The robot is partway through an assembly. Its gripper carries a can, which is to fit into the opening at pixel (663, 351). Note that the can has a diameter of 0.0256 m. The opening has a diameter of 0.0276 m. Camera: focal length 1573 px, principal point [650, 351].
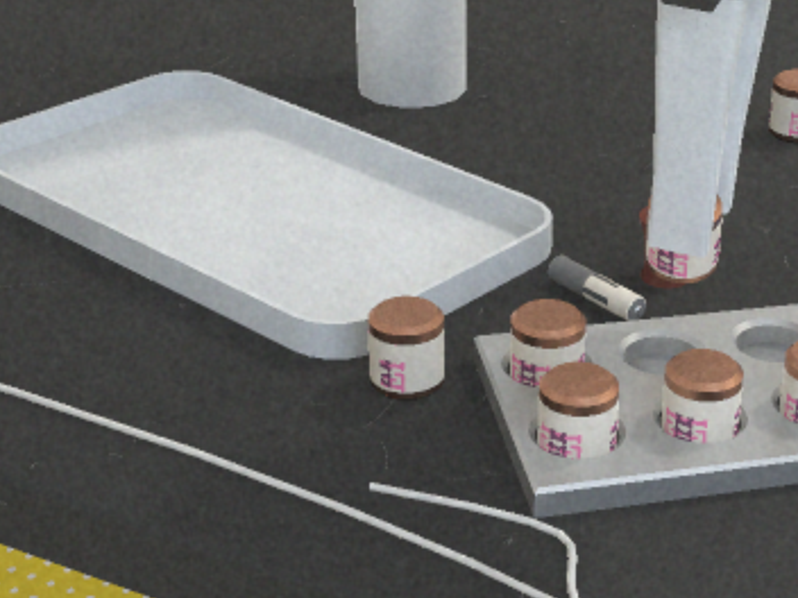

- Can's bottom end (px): [682, 262]
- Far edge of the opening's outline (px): [664, 331]
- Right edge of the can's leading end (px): [712, 264]
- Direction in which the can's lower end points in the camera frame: [-0.03, 0.69, 0.72]
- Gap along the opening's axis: 0.026 m
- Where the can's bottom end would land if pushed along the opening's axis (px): [677, 325]

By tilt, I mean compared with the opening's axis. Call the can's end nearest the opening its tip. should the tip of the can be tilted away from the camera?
no

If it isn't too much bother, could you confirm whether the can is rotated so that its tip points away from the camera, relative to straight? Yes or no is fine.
Yes

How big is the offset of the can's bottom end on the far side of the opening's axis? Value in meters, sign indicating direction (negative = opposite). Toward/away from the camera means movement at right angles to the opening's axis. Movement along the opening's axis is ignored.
+0.019

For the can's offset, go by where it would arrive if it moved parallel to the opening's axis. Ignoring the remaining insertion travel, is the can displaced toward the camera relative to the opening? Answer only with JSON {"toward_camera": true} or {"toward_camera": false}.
{"toward_camera": false}

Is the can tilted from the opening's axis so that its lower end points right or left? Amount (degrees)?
Right, 1 degree
